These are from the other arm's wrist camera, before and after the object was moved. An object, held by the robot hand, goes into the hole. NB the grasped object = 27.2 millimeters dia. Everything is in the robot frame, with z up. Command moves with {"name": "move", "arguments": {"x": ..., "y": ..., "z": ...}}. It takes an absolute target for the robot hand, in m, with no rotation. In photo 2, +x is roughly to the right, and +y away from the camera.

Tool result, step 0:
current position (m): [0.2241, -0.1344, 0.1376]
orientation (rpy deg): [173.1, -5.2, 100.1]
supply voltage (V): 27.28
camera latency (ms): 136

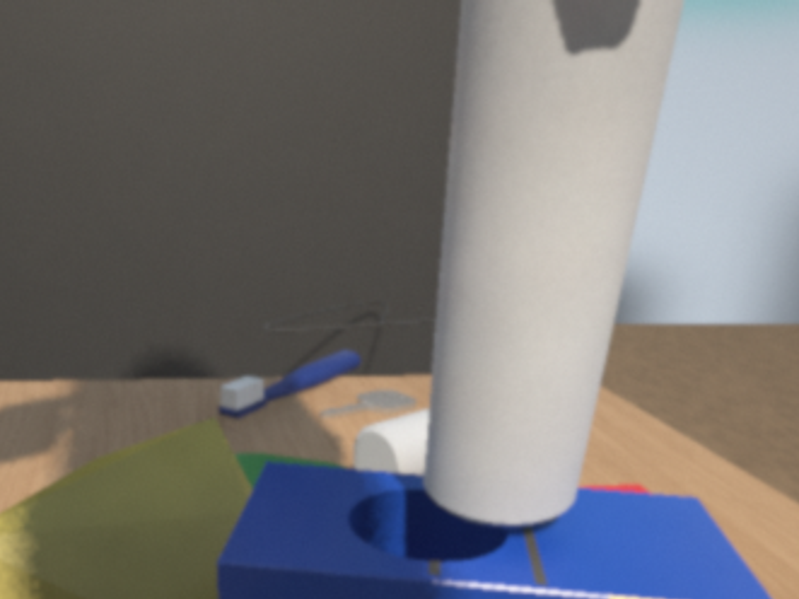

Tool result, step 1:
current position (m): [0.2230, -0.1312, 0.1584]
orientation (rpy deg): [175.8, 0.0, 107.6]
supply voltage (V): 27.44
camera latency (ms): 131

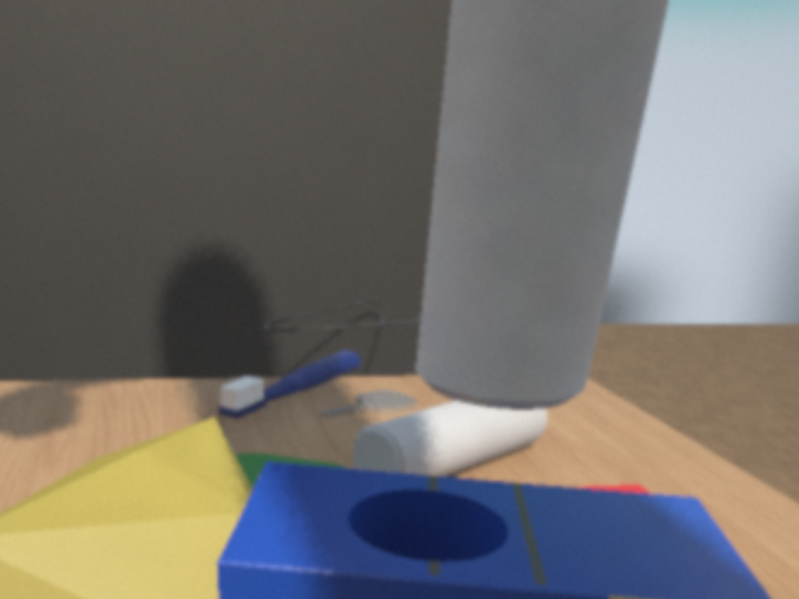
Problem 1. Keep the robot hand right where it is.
{"name": "move", "arguments": {"x": 0.2230, "y": -0.1312, "z": 0.1584}}
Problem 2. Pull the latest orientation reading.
[175.8, 0.0, 107.6]
